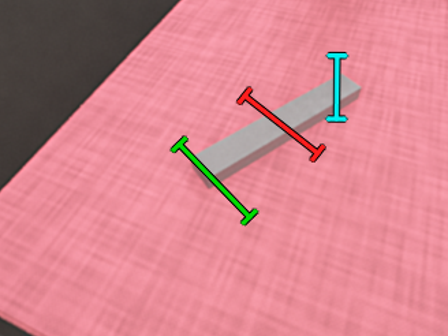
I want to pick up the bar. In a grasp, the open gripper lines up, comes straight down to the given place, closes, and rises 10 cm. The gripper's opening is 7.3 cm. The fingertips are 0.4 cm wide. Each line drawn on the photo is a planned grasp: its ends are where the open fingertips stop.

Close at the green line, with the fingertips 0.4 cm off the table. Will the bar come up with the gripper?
Yes
